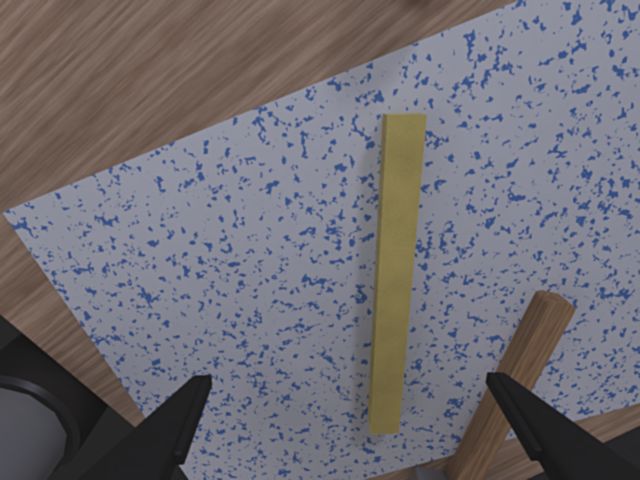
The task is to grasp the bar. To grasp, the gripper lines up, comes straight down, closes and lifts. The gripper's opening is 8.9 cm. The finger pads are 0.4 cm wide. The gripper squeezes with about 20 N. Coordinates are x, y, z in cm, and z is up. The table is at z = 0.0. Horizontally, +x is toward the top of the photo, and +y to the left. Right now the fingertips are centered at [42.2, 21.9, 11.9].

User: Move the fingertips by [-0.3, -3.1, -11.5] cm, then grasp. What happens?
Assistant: It's held firmly, and lifts cleanly.

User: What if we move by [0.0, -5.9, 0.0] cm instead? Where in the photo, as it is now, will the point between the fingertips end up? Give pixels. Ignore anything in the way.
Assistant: [530, 376]

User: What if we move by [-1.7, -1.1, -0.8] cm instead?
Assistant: [377, 401]
